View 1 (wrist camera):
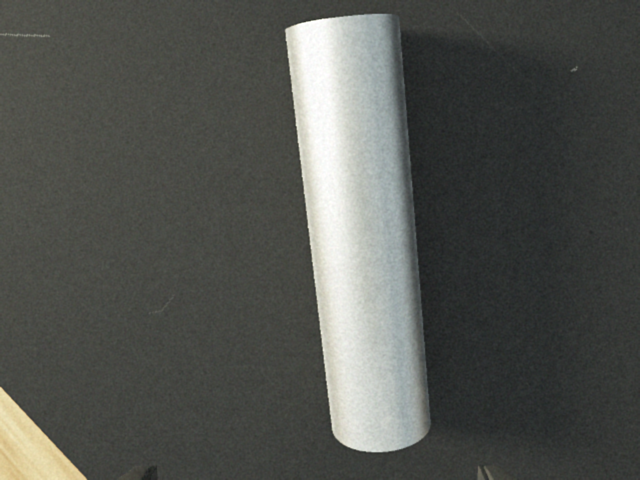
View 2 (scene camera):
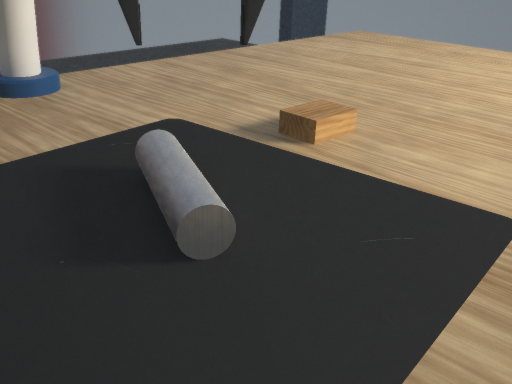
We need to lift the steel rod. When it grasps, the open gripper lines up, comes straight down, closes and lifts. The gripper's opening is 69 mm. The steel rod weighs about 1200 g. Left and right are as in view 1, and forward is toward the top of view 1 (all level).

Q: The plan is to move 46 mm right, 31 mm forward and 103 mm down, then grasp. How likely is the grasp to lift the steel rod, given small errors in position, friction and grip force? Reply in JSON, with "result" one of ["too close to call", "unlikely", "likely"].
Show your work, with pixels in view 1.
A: Open fingertips: [349, 233] and [536, 233]
Their height above the table: 7 mm
Way in: a finger hits the steel rod at [353, 245].
Answer: {"result": "unlikely"}
